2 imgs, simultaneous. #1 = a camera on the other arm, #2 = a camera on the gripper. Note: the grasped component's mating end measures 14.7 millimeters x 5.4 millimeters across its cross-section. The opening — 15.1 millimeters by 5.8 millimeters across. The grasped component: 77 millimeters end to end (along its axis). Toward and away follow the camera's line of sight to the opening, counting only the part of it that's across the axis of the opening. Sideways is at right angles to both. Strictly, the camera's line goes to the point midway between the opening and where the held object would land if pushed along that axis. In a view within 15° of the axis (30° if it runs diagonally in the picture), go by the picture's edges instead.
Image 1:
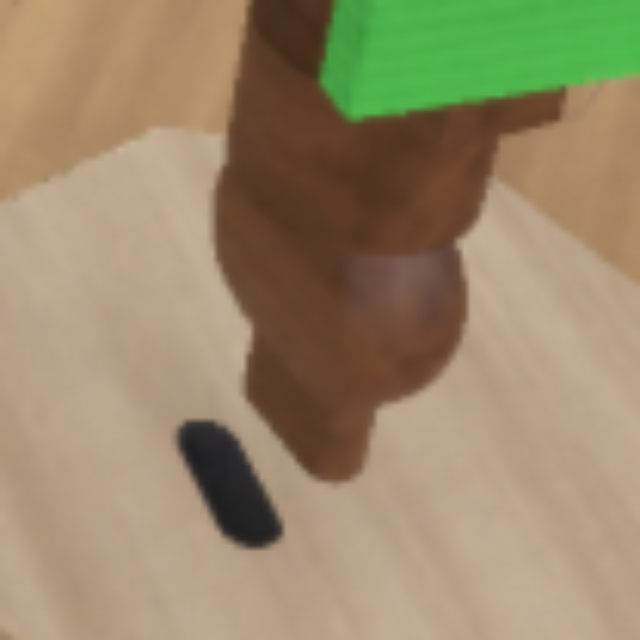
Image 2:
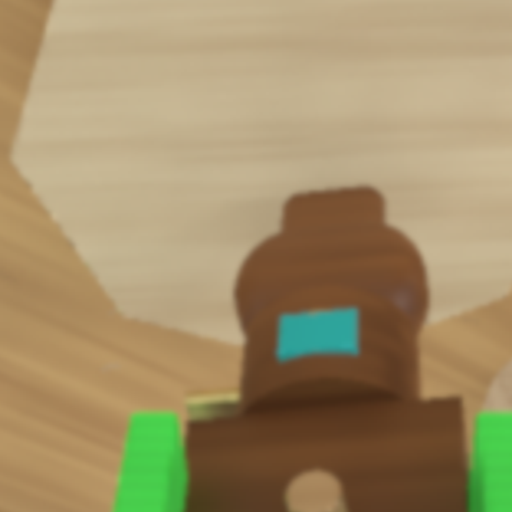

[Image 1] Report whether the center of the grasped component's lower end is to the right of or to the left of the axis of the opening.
right
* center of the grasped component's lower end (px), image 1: [301, 428]
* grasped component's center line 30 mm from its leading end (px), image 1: [356, 155]
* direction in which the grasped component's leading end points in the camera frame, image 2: [0.00, -0.64, 0.77]
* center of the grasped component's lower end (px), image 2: [333, 203]
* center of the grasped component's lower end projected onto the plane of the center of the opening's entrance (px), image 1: [287, 470]
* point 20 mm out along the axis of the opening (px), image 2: [344, 300]
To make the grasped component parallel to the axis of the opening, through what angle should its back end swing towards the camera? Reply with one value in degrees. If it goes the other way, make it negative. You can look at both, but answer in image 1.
2
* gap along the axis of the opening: 5.3 mm
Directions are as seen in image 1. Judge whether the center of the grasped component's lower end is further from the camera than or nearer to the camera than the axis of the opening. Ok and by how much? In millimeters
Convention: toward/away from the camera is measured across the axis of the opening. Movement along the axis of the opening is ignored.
further, 3.8 mm
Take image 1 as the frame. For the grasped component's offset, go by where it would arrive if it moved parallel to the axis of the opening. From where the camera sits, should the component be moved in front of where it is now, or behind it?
in front
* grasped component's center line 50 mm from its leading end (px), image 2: [328, 485]
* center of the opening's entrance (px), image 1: [227, 482]
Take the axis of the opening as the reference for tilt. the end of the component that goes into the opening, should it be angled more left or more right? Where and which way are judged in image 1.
left
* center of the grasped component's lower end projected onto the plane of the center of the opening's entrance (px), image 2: [331, 182]
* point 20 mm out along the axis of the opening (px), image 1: [279, 319]
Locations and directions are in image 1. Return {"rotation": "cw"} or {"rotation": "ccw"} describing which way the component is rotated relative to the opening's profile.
{"rotation": "ccw"}
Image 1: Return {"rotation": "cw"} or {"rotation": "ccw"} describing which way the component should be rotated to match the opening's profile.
{"rotation": "cw"}
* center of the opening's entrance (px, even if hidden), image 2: [335, 214]
